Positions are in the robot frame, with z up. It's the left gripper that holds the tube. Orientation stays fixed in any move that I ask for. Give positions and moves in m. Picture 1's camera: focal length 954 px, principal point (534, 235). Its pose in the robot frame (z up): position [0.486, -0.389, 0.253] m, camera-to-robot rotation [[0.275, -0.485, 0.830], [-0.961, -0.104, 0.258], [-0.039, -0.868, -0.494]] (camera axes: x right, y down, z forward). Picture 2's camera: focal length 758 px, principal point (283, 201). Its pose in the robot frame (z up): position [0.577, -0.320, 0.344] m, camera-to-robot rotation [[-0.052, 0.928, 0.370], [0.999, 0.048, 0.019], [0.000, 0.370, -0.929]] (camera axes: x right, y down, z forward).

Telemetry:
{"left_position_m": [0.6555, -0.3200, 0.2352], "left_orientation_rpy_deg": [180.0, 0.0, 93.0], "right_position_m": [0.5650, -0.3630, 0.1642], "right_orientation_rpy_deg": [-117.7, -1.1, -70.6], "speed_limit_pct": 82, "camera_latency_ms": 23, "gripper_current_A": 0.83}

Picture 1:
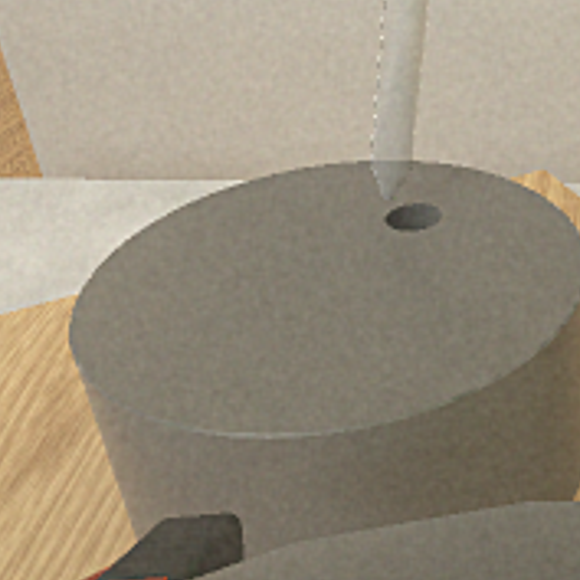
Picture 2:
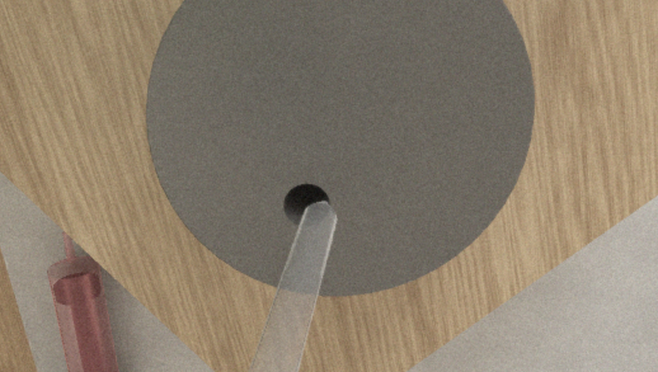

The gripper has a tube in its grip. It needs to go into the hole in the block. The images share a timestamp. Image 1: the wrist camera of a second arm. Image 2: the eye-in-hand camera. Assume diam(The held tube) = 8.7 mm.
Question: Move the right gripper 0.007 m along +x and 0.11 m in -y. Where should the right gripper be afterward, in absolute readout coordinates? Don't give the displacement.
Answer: [0.5720, -0.4730, 0.1642]
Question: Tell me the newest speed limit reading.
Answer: 82%
